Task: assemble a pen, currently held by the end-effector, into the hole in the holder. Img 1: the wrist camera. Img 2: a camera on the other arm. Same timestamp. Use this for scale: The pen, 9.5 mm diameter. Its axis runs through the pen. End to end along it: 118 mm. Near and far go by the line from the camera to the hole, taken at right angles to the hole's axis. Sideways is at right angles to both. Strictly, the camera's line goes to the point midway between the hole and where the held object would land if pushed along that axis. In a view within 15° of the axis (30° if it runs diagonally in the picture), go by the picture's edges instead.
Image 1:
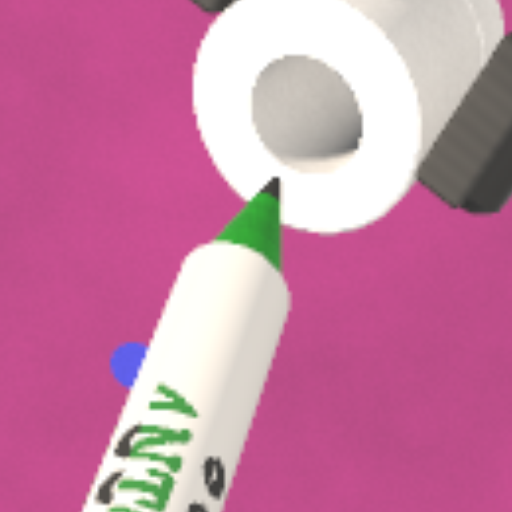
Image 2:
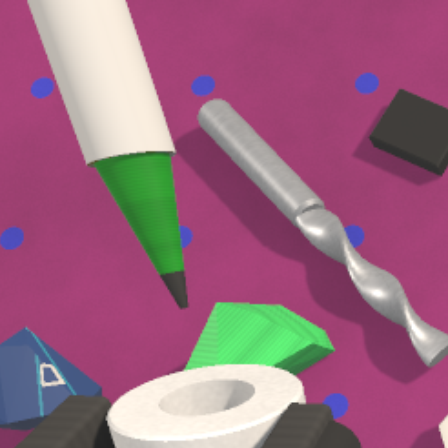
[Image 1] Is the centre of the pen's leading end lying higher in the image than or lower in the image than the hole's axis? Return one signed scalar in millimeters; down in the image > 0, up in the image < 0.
3.4
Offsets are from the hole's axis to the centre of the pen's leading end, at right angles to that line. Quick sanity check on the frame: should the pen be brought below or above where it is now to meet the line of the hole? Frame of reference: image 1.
Above
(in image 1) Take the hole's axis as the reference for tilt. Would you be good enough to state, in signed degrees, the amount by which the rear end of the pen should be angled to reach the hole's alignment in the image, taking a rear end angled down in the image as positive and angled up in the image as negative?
-16°
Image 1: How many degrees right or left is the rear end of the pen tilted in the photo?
3° right.
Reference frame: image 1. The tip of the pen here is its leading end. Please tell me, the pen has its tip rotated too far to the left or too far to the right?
Too far to the left.
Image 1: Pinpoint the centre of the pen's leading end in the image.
(276, 181)
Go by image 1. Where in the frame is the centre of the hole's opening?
(306, 116)
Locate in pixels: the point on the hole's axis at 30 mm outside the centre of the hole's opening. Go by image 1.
(203, 201)
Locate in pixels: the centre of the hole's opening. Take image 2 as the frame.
(207, 396)
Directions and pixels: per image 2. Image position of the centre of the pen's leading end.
(184, 308)
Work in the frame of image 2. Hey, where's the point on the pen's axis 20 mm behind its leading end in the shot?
(125, 138)
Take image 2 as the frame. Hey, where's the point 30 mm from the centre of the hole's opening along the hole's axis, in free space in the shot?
(142, 145)
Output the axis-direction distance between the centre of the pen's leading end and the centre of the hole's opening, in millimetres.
10.6
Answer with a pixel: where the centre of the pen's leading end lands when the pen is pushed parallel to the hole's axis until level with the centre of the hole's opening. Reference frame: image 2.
(204, 387)
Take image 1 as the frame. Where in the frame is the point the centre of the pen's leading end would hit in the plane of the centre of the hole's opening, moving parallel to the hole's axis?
(308, 152)
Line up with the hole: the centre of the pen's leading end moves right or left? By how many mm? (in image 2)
0.1 mm right
